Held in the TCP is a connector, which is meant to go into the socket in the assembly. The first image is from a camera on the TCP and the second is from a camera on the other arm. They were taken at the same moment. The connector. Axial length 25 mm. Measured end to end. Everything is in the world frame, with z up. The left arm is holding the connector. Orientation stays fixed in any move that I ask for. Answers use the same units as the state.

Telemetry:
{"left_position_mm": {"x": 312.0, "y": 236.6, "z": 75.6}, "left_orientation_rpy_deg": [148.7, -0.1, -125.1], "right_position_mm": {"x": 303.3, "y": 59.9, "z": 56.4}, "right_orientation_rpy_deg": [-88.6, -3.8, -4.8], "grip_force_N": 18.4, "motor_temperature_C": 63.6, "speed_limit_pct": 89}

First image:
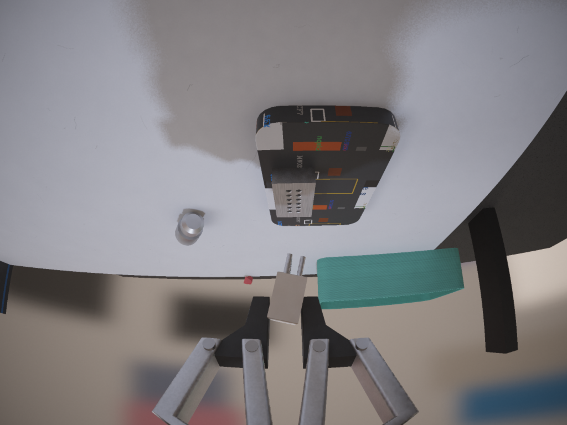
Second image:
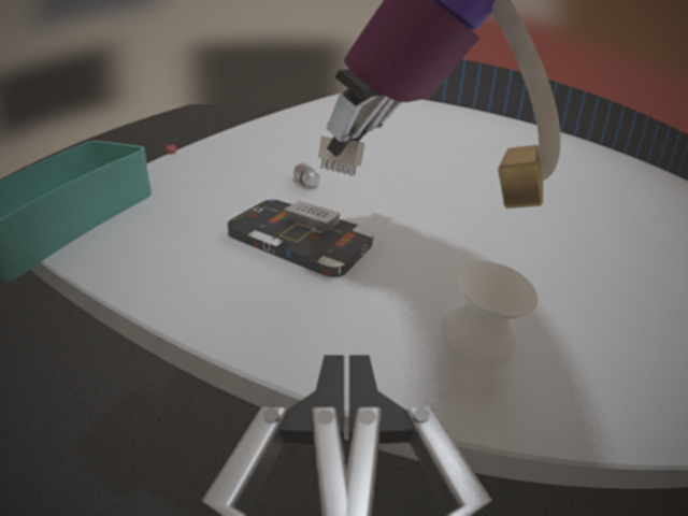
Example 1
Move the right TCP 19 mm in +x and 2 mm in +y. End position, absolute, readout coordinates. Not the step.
{"x": 322.3, "y": 61.9, "z": 56.4}
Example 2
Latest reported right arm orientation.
[-88.6, -3.8, -4.8]
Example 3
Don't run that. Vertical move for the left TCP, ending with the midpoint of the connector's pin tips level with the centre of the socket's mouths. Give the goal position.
{"x": 312.0, "y": 236.6, "z": 36.3}
